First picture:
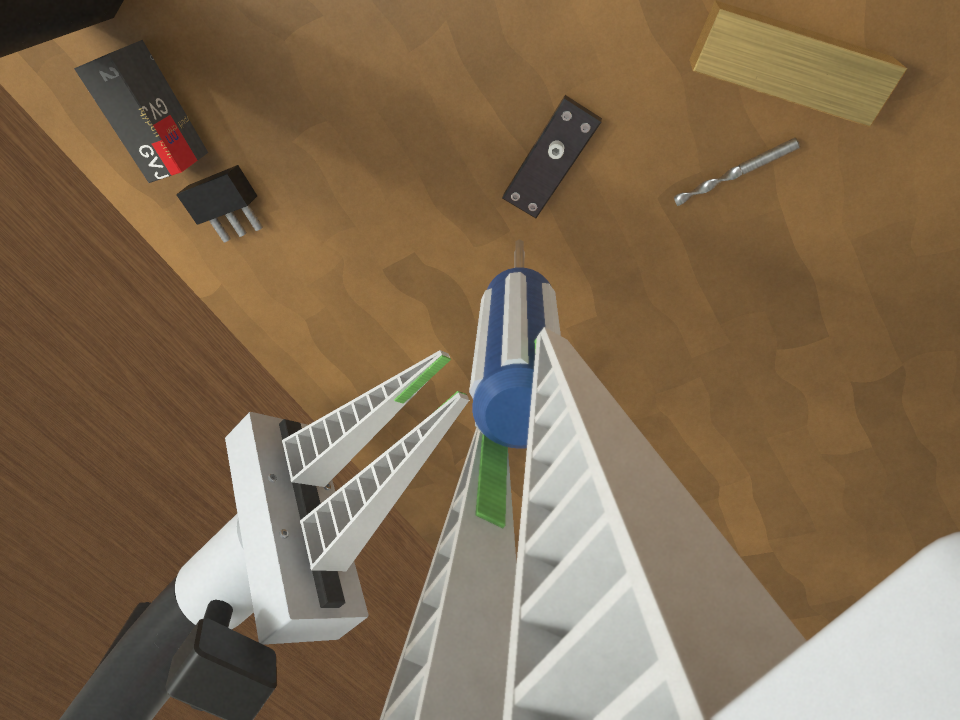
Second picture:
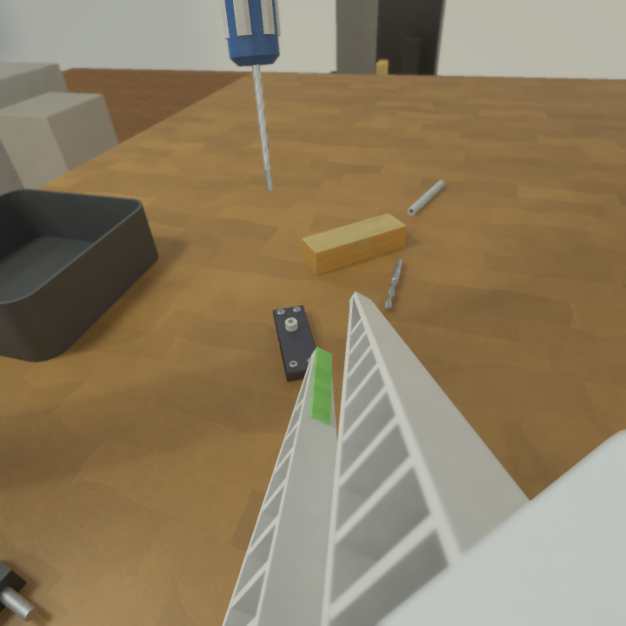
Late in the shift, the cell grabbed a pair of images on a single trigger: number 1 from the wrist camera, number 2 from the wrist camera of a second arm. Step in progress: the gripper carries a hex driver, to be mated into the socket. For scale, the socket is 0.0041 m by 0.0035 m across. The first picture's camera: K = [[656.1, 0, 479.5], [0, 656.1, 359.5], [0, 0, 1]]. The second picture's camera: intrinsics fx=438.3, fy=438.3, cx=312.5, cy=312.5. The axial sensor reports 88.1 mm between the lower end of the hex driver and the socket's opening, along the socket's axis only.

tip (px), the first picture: (519, 243)
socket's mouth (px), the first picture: (555, 151)
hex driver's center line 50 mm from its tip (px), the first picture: (519, 293)
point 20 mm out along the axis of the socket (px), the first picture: (552, 168)
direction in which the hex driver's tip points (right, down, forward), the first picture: [0.05, -0.47, 0.88]
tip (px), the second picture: (270, 190)
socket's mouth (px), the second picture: (291, 321)
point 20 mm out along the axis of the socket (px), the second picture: (288, 295)
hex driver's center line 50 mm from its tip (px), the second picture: (256, 70)
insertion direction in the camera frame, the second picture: [0.04, 0.77, 0.64]
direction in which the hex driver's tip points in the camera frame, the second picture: [0.07, 0.88, 0.46]
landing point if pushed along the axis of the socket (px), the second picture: (285, 328)
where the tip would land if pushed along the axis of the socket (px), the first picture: (542, 156)
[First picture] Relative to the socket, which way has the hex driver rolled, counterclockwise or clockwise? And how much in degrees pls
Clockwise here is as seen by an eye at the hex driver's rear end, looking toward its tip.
Hard to tell from this view: probably between 9° clockwise and 24° counterclockwise. I'd look again from closer, or from another side.
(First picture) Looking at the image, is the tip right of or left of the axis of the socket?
left
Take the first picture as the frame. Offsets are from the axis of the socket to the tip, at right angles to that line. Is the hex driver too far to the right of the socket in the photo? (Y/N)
N
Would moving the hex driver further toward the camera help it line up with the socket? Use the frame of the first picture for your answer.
Yes
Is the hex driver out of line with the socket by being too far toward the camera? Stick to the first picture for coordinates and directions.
No
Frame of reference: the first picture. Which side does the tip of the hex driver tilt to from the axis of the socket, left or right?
left
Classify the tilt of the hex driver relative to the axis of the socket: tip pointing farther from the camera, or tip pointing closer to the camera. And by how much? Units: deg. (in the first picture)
farther, 11°
